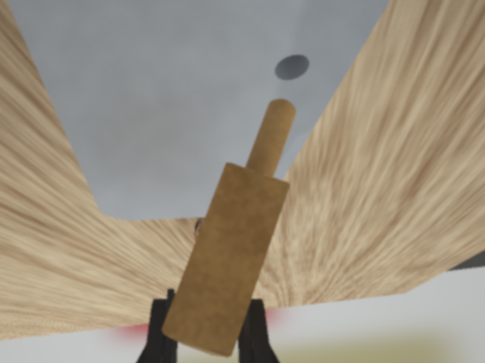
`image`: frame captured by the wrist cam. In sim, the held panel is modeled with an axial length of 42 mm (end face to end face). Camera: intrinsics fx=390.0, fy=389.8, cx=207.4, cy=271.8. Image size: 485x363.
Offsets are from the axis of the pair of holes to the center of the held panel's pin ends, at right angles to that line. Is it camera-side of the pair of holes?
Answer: Yes.
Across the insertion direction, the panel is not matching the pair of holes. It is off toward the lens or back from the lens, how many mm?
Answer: Toward the lens, 1.5 mm.
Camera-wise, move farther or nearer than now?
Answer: Farther
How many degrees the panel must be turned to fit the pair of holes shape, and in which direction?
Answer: 4° clockwise
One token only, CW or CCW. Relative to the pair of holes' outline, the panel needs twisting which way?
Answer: CW
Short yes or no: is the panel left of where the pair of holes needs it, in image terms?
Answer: Yes
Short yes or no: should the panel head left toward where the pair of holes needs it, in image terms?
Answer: No
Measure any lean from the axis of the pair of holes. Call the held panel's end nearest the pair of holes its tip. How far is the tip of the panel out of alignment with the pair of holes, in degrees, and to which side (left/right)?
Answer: 25 degrees, right
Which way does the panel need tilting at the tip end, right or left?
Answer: Left
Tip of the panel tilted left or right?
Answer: Right
